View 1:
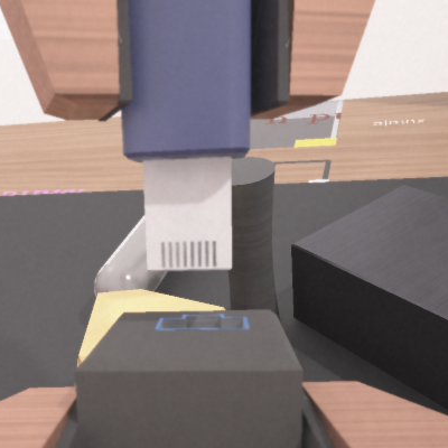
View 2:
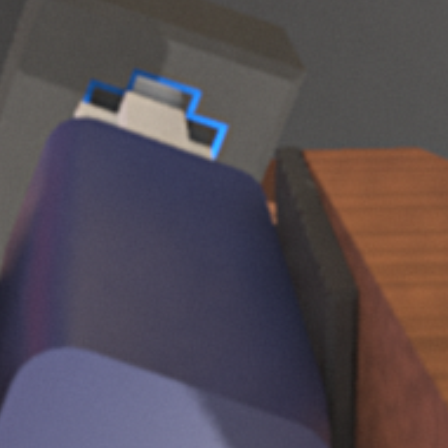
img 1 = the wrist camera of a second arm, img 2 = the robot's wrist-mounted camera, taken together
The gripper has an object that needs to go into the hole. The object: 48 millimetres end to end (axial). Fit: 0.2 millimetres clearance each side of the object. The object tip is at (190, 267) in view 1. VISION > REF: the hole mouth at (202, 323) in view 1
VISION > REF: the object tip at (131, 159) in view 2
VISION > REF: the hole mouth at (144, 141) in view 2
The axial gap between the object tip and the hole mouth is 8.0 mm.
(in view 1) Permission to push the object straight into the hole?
Not yet. Move the object 1.5 mm right and 0.8 mm to the near side. Then guide it straight in.
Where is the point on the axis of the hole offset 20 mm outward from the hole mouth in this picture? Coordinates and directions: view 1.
(199, 180)
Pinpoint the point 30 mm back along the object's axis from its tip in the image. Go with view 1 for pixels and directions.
(185, 38)
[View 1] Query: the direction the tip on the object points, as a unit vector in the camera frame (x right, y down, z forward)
[0.04, 0.97, 0.23]
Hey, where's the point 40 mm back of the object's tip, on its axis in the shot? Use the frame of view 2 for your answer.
(138, 419)
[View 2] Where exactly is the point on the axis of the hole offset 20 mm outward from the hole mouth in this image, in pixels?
(149, 229)
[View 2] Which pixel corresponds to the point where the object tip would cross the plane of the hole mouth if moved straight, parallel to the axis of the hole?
(131, 129)
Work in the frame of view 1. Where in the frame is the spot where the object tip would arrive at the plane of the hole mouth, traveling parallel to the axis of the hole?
(191, 322)
